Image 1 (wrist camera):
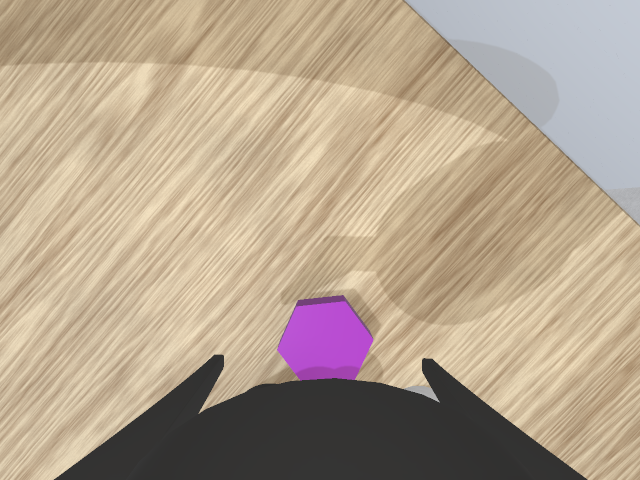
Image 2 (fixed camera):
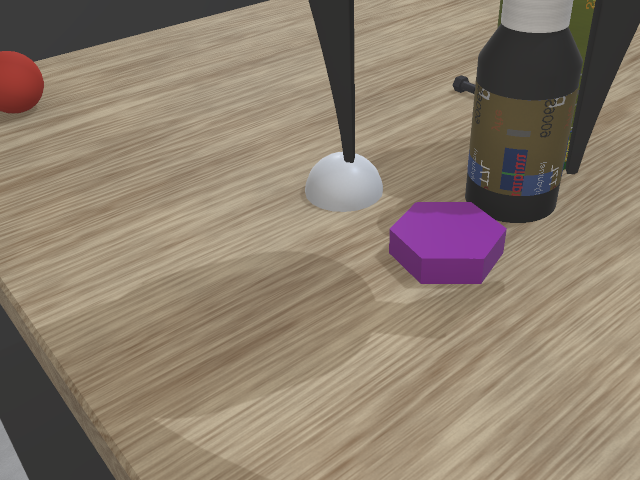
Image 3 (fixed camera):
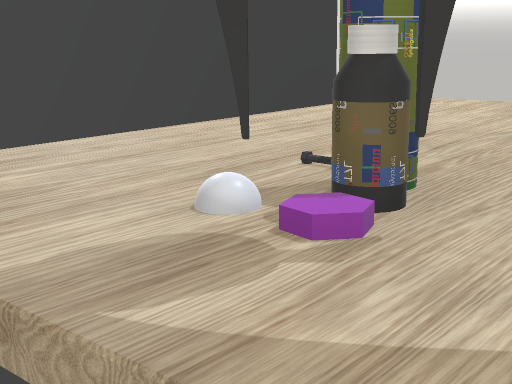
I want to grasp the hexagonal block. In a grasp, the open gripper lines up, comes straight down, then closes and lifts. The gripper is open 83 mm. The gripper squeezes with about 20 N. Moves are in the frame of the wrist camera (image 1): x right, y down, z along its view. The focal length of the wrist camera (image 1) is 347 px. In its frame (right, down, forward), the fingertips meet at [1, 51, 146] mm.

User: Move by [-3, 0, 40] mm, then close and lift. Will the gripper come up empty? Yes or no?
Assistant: No

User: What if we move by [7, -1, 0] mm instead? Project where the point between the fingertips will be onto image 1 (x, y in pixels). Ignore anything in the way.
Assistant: [340, 361]

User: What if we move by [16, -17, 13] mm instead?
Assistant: [357, 315]
